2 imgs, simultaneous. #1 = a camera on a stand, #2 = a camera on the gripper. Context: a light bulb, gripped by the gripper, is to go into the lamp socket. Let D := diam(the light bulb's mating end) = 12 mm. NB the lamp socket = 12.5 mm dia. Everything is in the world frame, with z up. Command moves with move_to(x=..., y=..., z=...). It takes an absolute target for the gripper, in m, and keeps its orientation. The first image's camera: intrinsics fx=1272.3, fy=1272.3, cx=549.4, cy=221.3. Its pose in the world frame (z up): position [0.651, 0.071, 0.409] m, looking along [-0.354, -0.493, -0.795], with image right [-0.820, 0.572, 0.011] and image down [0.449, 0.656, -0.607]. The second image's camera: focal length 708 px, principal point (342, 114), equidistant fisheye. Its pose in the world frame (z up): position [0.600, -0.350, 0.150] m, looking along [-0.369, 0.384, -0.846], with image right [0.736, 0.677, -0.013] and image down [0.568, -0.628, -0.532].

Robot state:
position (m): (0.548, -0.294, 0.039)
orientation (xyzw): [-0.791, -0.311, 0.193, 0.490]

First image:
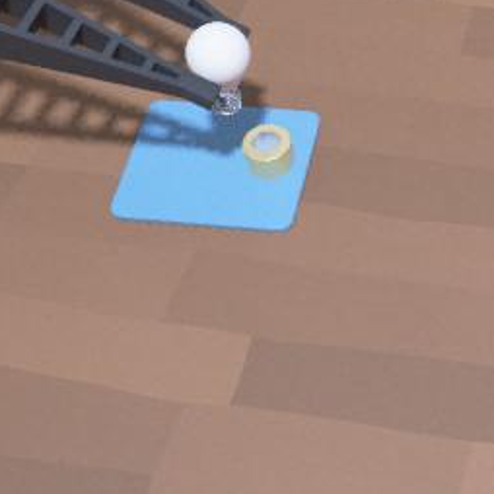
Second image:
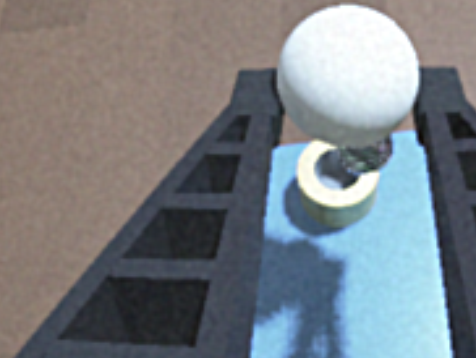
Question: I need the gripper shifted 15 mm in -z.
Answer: move_to(x=0.548, y=-0.294, z=0.024)
